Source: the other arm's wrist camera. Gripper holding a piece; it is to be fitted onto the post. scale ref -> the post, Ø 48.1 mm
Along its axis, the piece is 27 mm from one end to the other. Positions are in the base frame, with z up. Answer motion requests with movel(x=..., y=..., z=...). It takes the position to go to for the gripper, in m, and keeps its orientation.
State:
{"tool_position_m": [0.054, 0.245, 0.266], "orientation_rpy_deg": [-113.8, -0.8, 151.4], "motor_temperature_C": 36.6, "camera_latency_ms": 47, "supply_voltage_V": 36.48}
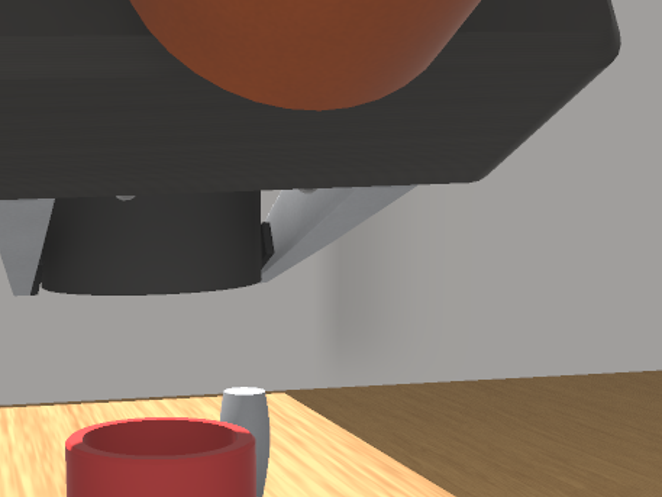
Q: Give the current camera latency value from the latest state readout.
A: 47 ms
